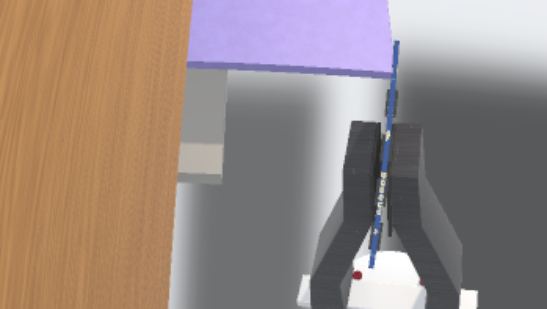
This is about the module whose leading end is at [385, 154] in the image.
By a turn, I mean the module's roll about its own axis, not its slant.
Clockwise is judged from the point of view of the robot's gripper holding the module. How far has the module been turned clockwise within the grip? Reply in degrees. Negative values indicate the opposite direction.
-4

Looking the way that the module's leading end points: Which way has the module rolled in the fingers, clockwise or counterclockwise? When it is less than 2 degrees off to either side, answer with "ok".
Counterclockwise

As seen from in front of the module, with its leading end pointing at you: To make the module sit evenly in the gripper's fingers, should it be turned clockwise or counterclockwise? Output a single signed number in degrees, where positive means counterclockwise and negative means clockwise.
+4

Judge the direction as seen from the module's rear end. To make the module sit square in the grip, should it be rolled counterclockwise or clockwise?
Clockwise
